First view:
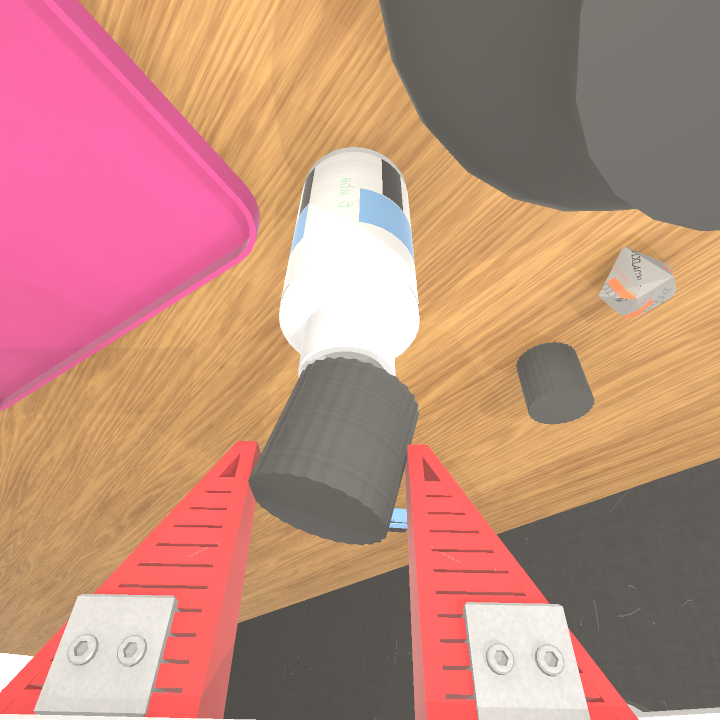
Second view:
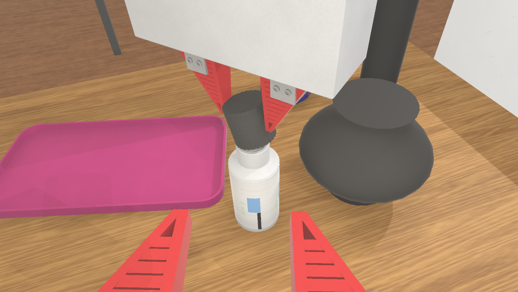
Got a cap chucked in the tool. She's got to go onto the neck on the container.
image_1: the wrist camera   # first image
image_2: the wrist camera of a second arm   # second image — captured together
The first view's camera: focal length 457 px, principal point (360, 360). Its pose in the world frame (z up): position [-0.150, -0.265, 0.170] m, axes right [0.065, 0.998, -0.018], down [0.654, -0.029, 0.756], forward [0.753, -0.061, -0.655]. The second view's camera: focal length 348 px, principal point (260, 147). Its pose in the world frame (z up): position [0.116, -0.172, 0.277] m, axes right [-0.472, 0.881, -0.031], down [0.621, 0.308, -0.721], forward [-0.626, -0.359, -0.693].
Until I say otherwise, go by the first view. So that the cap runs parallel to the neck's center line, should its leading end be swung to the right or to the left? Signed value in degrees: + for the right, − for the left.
-16.0
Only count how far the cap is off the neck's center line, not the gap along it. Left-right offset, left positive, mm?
-3 mm
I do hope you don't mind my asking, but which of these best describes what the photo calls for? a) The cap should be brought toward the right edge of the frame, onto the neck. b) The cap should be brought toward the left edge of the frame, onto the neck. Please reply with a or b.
b
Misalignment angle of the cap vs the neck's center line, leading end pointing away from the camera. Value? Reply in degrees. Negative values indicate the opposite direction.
-1.2
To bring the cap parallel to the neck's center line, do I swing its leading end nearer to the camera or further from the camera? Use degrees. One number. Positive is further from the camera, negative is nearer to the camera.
1.2
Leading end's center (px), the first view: (357, 399)
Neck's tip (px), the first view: (346, 378)
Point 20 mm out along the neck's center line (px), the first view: (343, 442)
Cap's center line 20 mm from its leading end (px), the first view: (332, 466)
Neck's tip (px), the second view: (252, 142)
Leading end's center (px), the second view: (255, 136)
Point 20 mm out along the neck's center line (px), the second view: (251, 122)
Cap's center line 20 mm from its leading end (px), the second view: (248, 114)
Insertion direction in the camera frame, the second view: [0.03, 0.72, 0.69]
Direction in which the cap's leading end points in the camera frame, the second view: [0.27, 0.78, 0.56]
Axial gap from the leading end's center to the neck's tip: 7 mm
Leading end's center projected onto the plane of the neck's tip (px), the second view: (256, 143)
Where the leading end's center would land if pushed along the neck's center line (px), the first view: (358, 377)
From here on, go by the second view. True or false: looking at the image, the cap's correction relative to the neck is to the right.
False
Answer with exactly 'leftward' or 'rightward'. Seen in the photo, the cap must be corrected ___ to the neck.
leftward
